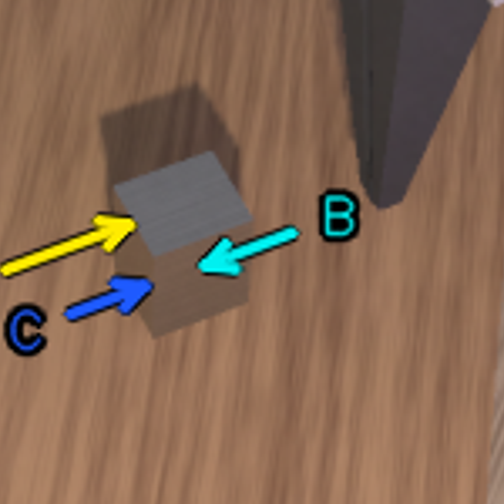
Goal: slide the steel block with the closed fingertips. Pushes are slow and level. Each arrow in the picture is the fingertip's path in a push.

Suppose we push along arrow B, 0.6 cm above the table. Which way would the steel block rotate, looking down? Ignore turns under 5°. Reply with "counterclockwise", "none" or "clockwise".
none

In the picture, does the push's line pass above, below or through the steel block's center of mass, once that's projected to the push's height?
Through it

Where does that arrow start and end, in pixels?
From (292, 232) to (205, 265)
